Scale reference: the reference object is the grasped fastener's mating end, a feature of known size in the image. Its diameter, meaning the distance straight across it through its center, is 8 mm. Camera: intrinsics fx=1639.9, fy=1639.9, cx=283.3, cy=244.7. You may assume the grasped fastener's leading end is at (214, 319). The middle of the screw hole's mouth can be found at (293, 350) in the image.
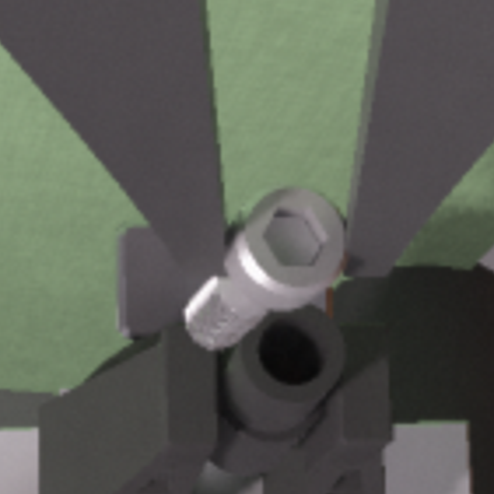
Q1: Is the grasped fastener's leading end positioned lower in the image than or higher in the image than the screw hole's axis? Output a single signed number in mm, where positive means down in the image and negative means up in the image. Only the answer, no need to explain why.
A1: -2.2
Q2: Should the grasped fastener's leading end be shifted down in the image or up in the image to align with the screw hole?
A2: Down
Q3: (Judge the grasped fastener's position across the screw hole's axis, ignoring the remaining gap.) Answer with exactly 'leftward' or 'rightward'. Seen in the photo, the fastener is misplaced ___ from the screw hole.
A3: leftward
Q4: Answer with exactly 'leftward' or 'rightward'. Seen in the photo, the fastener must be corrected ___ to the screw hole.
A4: rightward
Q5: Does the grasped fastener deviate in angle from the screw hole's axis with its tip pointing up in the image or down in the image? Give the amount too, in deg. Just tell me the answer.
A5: Up, 0.1°
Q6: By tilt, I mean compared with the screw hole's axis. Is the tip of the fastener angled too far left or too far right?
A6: Too far left
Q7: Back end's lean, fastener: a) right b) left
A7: a
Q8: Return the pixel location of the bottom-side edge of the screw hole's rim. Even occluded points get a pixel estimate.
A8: (293, 385)
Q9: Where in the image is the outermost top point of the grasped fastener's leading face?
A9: (214, 290)
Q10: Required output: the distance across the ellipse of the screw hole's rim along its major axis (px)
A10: 71 px
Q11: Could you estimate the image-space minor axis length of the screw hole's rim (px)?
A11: 68 px
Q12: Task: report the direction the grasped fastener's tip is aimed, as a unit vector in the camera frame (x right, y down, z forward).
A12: [-0.26, 0.26, 0.93]
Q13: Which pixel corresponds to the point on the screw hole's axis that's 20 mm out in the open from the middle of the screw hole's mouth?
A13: (316, 315)
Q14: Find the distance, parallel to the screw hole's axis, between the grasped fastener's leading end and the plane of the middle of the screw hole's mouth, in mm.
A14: Can't tell exactly when looking along the axis: probably 0 to 20 mm. A side view would settle it.
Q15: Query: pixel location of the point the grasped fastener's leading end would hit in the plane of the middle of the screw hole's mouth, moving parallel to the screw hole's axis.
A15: (209, 331)
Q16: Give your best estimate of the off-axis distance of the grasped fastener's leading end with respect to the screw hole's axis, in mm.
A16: 11.2 mm
